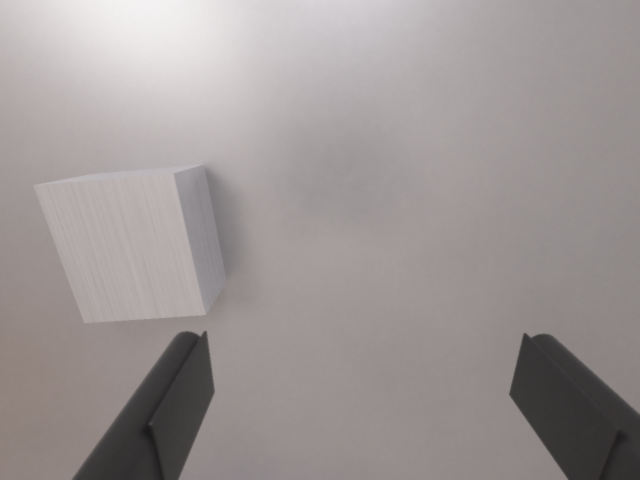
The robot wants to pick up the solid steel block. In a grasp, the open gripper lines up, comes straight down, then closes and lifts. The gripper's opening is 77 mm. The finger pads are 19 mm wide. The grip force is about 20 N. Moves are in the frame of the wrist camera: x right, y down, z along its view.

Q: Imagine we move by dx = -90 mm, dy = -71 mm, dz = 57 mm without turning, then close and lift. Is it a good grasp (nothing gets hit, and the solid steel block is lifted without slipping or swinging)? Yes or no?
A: No

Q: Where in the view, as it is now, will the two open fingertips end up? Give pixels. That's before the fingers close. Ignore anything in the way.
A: [47, 148] and [225, 148]

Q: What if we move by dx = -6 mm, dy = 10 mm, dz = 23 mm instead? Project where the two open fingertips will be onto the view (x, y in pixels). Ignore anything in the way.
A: [214, 367] and [453, 369]

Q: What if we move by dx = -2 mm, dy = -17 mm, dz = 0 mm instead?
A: [202, 293] and [506, 295]

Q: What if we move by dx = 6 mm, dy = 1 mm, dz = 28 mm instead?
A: [256, 333] and [484, 335]

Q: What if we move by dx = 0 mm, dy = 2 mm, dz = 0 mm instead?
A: [211, 369] and [515, 371]
